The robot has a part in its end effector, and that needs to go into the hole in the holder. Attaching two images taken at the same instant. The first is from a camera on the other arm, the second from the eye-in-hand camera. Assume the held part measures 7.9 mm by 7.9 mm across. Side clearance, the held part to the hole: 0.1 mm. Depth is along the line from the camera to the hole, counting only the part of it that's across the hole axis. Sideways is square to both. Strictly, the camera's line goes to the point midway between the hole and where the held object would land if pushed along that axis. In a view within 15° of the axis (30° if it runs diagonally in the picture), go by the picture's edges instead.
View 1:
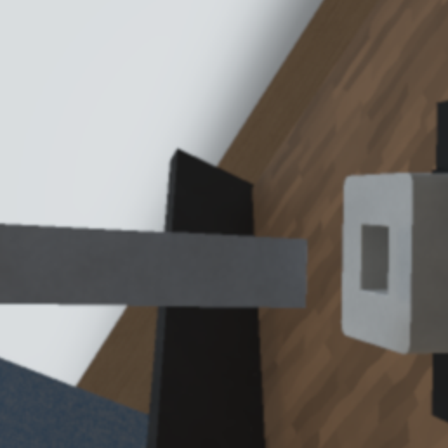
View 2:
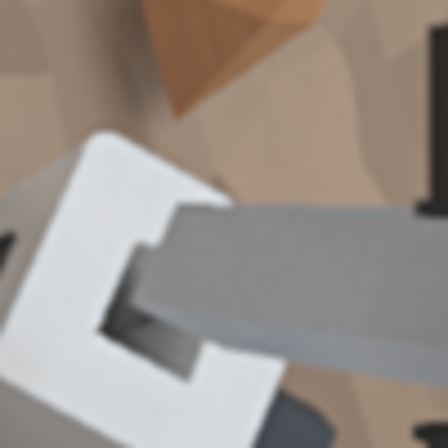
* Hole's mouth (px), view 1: (374, 259)
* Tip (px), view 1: (289, 273)
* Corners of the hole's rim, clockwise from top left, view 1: (361, 225), (388, 226), (387, 295), (360, 289)
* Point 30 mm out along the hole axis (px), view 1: (129, 259)
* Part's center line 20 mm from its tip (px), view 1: (132, 268)
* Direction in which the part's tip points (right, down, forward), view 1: [0.85, 0.06, 0.52]
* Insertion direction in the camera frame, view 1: [0.95, 0.02, 0.32]
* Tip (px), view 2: (200, 276)
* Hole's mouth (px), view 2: (162, 310)
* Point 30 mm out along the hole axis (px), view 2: (339, 234)
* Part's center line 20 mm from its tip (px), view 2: (307, 287)
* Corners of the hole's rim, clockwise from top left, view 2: (136, 237), (228, 289), (187, 384), (94, 333)
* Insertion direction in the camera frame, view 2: [-0.31, 0.22, 0.92]
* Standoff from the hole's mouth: 10.9 mm
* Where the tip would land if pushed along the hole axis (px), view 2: (142, 302)
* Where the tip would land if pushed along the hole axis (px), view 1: (374, 272)
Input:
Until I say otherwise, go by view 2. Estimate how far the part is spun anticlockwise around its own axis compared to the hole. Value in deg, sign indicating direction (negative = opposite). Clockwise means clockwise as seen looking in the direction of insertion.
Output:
3.2
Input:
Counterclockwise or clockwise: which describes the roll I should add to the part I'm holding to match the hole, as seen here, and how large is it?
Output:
Clockwise, 3.2°.
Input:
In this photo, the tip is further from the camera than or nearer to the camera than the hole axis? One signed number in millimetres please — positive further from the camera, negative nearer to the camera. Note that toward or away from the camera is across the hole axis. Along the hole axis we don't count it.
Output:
-1.2
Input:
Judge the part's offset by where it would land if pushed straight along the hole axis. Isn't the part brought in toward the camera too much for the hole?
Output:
Yes
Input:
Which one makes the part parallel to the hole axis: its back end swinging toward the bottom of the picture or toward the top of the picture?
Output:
Up
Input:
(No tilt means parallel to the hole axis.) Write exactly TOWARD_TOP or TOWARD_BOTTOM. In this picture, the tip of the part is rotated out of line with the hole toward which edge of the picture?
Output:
TOWARD_TOP
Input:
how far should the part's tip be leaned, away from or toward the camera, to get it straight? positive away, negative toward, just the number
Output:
-7.8°
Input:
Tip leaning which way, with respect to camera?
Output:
Away from the camera.
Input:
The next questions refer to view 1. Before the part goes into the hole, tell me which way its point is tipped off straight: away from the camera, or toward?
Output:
Away
